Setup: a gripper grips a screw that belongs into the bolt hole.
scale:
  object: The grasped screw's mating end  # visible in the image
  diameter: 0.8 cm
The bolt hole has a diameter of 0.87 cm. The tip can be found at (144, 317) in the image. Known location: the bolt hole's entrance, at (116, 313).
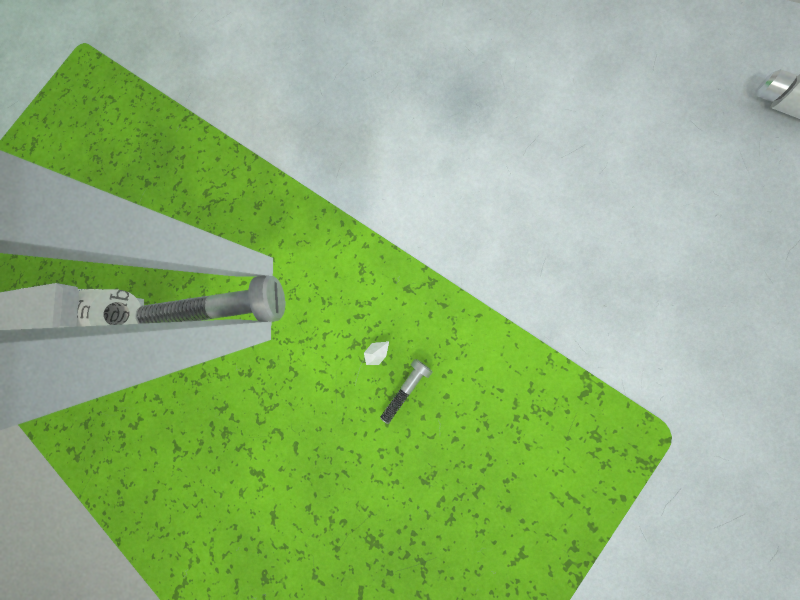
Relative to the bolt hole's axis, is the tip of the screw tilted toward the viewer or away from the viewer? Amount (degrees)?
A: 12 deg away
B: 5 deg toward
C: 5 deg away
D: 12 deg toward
D
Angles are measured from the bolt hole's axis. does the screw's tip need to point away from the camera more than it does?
yes
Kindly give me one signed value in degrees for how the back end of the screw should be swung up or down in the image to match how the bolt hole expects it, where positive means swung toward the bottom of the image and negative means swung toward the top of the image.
+11°
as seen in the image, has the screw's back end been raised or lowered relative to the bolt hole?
it's been raised.
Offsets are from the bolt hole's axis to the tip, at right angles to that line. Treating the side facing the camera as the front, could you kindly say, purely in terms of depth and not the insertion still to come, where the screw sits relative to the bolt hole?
In front of it
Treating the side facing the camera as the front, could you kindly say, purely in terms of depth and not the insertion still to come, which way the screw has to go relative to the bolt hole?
Toward the back
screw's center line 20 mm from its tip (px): (201, 308)
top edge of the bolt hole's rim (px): (118, 302)
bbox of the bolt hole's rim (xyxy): [103, 302, 129, 325]
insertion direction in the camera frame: [-0.96, -0.02, 0.29]
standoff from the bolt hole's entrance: 19.1 mm
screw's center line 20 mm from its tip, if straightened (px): (191, 319)
